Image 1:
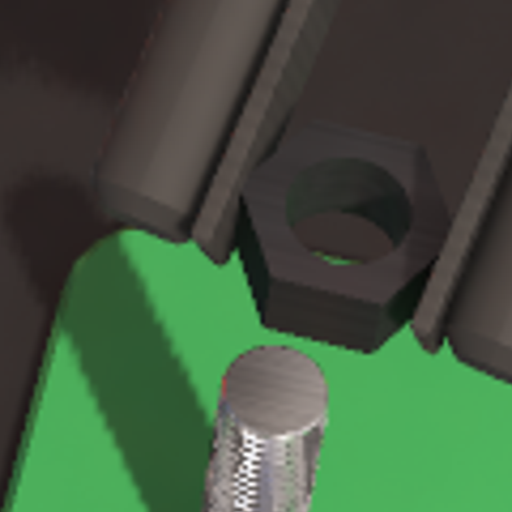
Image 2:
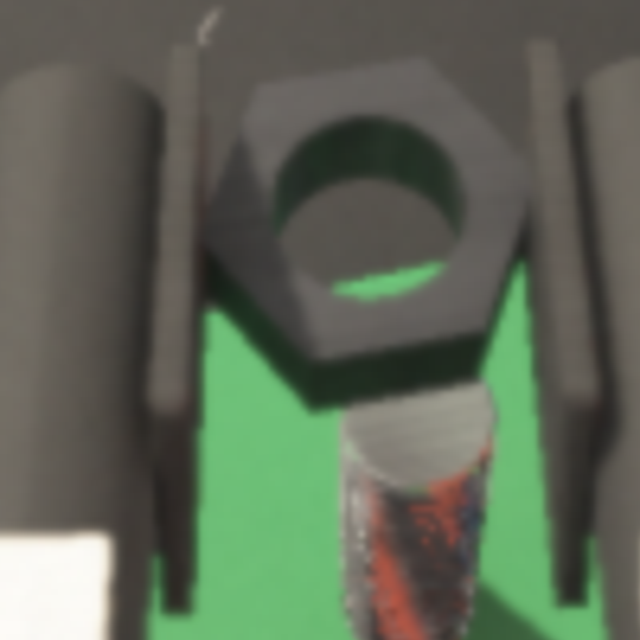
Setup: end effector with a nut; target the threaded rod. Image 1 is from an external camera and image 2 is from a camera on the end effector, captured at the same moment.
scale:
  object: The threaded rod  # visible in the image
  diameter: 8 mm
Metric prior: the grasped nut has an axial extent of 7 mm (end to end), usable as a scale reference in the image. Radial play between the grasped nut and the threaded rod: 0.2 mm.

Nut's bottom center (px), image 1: (337, 264)
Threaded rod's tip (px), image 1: (275, 390)
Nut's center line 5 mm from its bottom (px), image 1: (345, 224)
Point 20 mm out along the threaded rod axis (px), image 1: (301, 240)
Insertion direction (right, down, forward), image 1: [-0.07, 0.59, 0.81]
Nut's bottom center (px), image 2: (367, 266)
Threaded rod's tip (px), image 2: (419, 414)
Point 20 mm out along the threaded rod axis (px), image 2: (429, 256)
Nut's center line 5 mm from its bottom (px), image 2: (368, 221)
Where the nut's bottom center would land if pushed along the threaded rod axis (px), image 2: (364, 415)
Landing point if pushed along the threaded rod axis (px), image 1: (311, 405)

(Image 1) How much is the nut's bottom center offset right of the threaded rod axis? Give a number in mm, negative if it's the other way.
3
